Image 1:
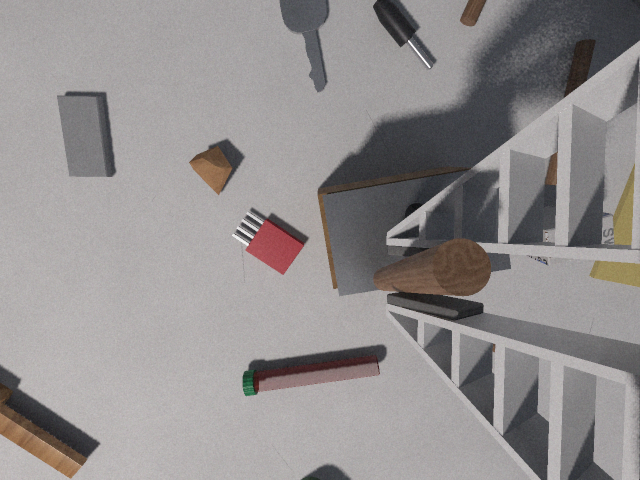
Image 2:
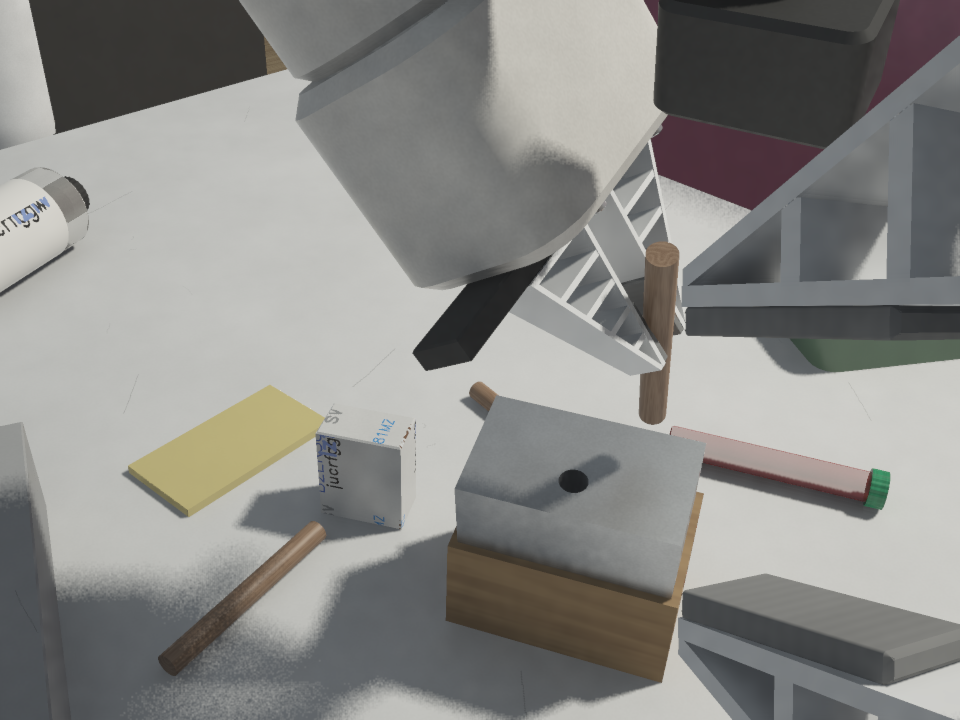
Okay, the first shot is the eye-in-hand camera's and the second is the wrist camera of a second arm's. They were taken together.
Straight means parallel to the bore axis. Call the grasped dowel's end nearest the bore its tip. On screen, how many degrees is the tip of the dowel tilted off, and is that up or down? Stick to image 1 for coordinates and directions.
12°, down
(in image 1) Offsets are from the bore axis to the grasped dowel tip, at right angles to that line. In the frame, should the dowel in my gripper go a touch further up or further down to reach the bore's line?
up
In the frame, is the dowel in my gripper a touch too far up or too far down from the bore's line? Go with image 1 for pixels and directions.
down
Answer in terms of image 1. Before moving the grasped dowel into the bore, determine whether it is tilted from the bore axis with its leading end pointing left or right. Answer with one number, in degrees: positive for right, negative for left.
+1
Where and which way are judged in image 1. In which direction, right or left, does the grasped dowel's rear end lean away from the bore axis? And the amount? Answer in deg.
Left, 1°
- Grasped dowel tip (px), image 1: [384, 279]
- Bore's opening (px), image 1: [416, 214]
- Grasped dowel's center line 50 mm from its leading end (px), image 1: [422, 273]
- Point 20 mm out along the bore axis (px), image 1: [432, 213]
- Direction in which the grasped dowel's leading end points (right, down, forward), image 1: [0.04, 0.14, 0.99]
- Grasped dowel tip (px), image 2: [652, 413]
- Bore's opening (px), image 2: [573, 481]
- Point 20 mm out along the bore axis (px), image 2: [576, 435]
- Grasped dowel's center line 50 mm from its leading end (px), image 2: [659, 308]
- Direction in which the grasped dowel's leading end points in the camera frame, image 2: [0.10, 0.57, 0.81]
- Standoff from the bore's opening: 14.9 mm
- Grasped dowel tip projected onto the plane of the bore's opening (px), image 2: [647, 446]
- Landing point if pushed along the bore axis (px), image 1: [378, 272]
